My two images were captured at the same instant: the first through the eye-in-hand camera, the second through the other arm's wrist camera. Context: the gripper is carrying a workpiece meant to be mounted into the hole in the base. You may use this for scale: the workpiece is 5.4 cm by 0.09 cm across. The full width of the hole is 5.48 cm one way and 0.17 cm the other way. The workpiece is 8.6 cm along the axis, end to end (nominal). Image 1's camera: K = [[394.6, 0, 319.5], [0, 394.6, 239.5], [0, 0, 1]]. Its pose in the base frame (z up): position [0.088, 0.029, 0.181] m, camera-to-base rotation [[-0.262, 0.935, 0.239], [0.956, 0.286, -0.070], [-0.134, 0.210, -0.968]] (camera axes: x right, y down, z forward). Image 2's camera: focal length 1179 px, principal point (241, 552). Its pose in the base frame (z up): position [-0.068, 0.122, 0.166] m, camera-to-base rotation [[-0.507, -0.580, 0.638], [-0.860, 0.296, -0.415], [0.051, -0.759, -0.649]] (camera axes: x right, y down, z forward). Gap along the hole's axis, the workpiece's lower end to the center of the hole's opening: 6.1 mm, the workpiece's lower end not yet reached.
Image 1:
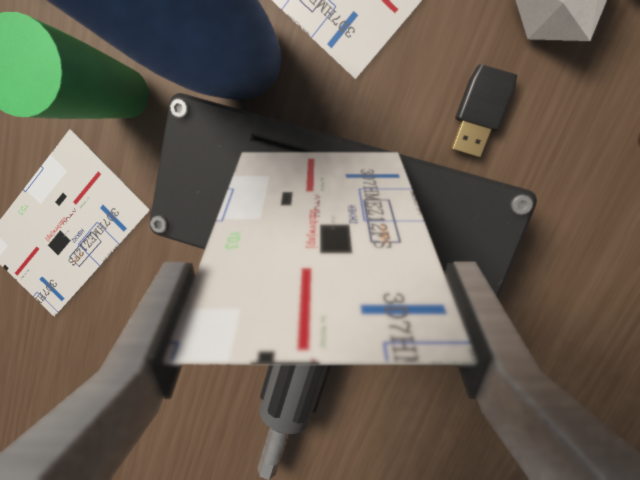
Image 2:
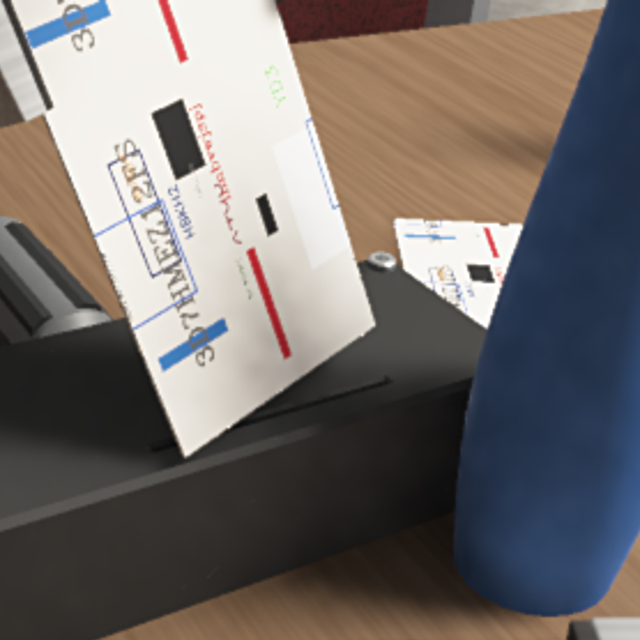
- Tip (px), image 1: (320, 153)
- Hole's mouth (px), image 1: (323, 157)
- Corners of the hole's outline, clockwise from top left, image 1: (254, 135), (395, 175), (394, 180), (253, 140)
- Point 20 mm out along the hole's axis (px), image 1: (315, 158)
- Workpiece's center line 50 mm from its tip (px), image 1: (320, 239)
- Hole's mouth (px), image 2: (275, 412)
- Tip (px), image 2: (284, 388)
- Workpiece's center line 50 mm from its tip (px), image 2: (193, 133)
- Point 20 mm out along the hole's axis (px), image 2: (282, 322)
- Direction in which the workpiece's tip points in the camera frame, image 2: [0.33, 0.83, 0.45]
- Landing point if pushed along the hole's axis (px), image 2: (282, 414)
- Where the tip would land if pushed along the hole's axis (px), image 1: (322, 153)

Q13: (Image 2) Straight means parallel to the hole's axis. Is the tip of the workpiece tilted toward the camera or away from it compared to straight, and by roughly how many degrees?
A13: Toward the camera, 11°

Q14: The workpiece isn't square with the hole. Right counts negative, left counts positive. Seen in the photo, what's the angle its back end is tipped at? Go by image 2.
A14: 23°

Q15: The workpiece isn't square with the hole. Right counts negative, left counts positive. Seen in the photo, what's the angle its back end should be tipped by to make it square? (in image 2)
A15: -23°

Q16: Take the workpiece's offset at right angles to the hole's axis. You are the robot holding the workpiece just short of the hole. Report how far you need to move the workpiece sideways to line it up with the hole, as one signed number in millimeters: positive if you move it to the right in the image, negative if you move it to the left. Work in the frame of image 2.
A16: -1 mm

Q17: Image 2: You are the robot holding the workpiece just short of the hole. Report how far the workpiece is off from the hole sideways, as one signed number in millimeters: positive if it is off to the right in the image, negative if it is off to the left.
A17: +1 mm

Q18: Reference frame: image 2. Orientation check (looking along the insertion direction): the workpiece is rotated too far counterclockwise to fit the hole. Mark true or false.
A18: True

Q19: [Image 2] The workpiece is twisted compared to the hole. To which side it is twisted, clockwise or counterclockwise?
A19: Counterclockwise

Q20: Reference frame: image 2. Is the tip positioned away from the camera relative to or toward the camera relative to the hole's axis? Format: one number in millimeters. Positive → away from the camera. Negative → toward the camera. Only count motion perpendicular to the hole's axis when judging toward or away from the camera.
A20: -1

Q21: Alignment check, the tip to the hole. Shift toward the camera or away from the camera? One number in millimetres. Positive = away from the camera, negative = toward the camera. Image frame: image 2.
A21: 1
